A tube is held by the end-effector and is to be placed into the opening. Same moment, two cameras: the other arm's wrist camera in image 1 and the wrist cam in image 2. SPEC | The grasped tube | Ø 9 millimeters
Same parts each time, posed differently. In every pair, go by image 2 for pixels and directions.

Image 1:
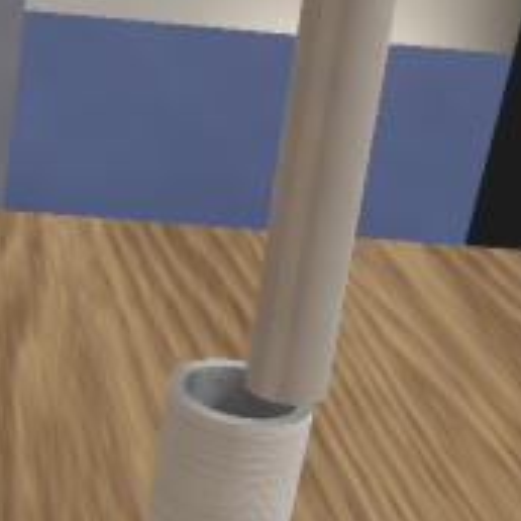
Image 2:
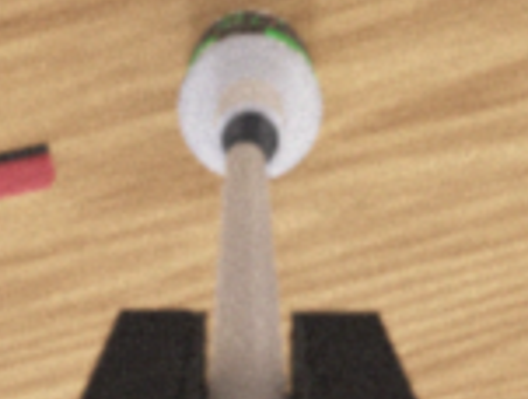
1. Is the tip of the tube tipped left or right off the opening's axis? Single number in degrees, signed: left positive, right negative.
0
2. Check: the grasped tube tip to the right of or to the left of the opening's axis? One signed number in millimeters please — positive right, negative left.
-1
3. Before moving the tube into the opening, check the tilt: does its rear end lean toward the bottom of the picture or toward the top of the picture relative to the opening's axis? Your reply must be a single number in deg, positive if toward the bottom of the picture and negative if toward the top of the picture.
-2
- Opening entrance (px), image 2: [250, 140]
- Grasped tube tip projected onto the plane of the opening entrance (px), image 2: [245, 161]
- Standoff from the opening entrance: 2 mm

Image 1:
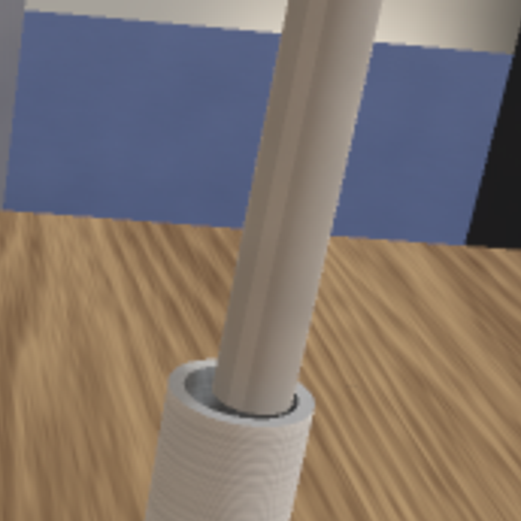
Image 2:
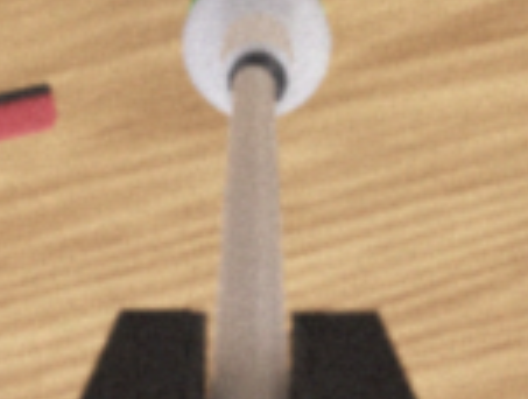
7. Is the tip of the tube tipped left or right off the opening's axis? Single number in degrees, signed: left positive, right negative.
0
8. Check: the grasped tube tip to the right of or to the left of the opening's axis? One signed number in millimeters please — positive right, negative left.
-1
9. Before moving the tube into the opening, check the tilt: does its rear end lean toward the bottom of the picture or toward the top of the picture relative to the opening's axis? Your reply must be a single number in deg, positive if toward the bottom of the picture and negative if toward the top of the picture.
1
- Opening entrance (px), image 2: [257, 81]
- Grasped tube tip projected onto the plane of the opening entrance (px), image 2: [253, 87]
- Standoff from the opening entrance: 0 mm

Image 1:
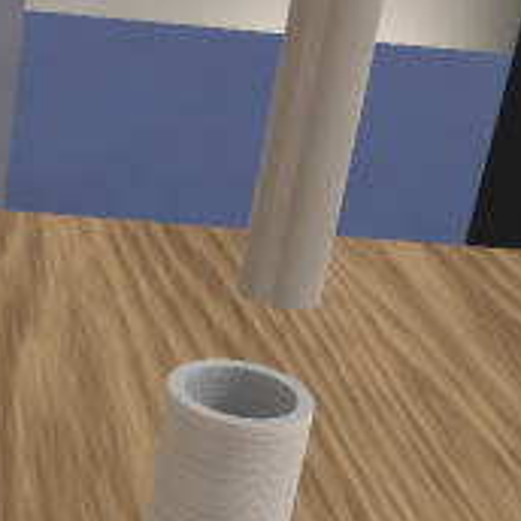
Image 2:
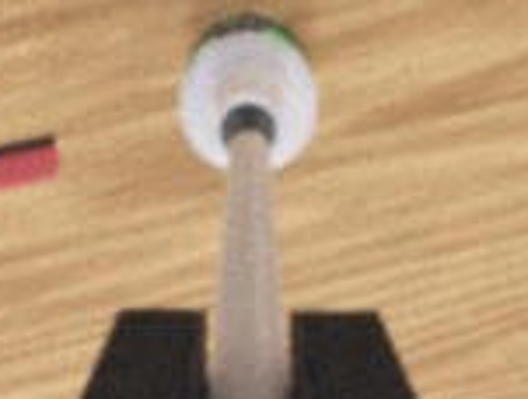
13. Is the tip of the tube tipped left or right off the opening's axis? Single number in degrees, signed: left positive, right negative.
0
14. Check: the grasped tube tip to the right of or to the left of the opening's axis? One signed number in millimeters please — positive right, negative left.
0
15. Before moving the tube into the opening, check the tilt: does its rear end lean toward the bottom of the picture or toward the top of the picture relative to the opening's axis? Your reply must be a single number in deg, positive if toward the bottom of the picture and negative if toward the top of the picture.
0
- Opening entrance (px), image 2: [248, 131]
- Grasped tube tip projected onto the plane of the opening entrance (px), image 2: [249, 140]
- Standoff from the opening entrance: 12 mm
